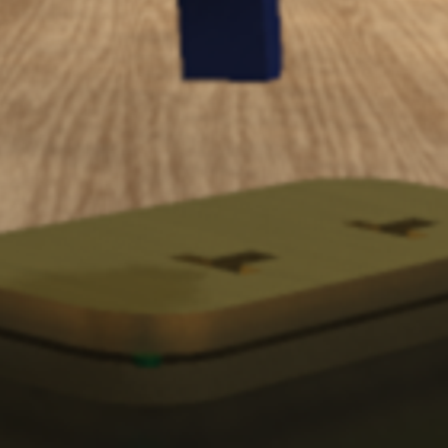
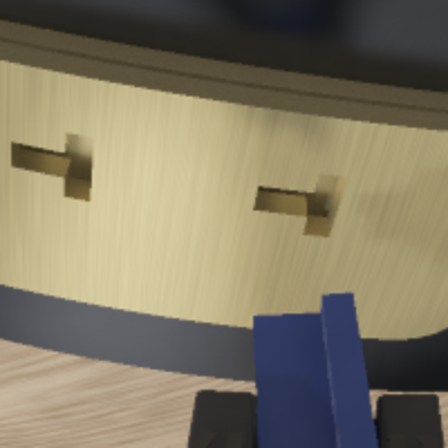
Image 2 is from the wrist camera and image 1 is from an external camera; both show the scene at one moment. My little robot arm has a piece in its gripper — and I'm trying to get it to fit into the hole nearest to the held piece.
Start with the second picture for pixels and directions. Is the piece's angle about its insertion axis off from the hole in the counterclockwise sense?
Yes.

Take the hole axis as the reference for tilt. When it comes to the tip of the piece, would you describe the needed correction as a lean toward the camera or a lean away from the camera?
Away

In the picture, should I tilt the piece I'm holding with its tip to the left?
No
